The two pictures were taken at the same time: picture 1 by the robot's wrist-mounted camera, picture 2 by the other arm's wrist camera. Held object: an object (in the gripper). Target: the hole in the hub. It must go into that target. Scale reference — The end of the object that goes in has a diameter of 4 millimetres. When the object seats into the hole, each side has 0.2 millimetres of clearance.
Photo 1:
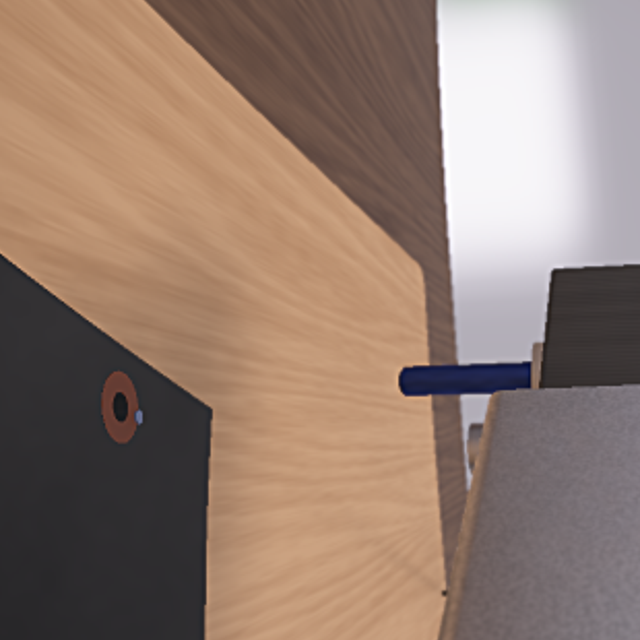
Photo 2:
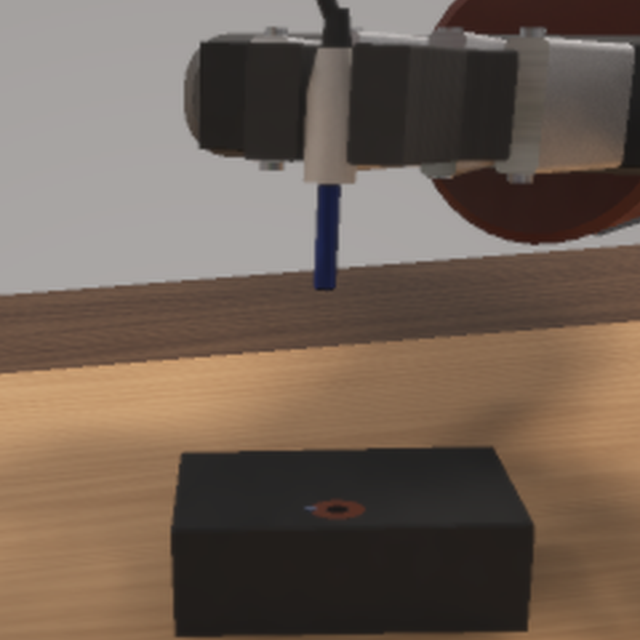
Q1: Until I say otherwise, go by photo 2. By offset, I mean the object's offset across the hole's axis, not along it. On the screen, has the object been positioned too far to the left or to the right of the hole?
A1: It has been positioned too far to the left.
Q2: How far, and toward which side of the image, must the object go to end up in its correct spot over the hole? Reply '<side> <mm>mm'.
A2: right 2.6mm
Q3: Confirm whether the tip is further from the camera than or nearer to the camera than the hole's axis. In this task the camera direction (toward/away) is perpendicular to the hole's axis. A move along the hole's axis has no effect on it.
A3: Nearer
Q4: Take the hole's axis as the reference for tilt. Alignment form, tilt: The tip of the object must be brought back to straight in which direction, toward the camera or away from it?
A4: The tip must be brought back 4° away from the camera.
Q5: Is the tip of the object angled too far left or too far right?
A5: Too far left
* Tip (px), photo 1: (401, 381)
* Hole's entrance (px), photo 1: (120, 407)
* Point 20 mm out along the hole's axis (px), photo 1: (245, 399)
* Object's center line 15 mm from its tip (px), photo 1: (513, 377)
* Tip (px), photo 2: (324, 290)
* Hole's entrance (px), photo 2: (337, 509)
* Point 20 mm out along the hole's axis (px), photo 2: (338, 405)
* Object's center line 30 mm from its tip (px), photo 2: (333, 106)
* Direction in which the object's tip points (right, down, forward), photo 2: [-0.02, 0.93, 0.37]
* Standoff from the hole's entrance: 0.0411 m
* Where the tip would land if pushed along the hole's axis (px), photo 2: (323, 513)
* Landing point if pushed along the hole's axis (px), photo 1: (130, 400)
